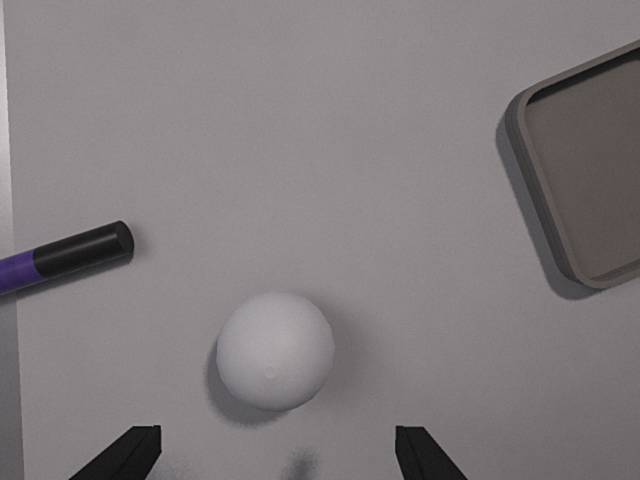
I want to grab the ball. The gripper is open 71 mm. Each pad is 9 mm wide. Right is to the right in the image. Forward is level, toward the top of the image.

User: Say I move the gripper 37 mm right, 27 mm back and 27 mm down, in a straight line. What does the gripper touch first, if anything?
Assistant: Nothing
